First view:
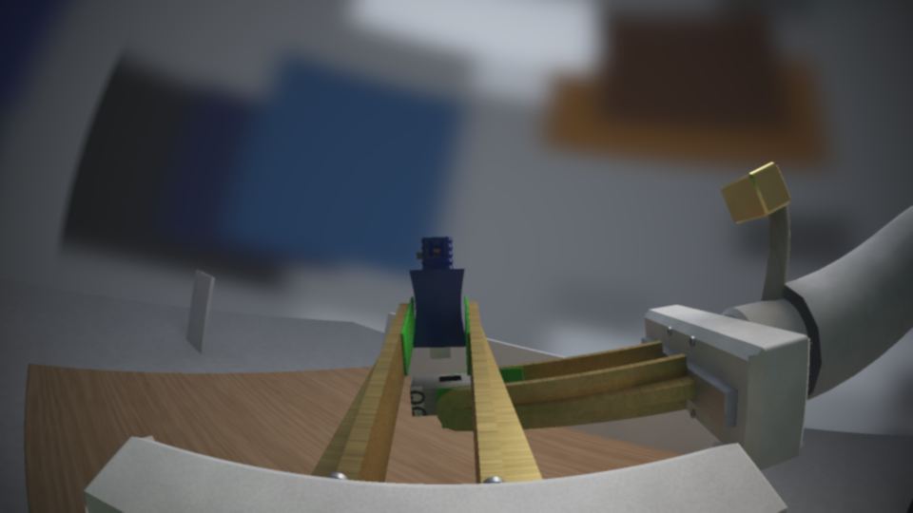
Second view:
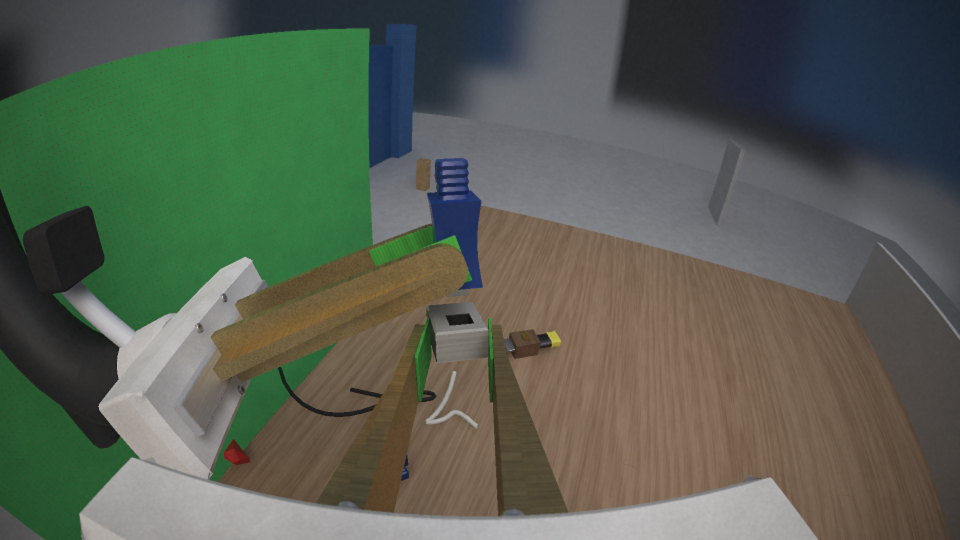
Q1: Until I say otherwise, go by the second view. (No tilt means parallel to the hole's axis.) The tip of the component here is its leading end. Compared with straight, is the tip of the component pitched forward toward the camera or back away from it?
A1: The tip is pitched back away from the camera.
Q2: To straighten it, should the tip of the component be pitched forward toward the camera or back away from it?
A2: The tip should be pitched forward toward the camera.
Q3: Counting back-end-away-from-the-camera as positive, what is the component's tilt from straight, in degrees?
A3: -2 degrees
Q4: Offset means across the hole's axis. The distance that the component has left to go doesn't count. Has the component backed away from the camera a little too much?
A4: Yes
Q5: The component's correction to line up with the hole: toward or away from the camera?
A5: Toward
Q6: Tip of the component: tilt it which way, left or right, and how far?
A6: 2° to the left
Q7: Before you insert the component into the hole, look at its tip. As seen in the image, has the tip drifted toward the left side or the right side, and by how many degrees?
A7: The right side, 2 degrees
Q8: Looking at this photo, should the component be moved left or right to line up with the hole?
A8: It should be moved right.
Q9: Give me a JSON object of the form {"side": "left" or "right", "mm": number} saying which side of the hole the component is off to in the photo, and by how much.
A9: {"side": "left", "mm": 1.6}
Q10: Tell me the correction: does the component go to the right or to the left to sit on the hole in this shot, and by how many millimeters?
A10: To the right, 1.6 millimeters
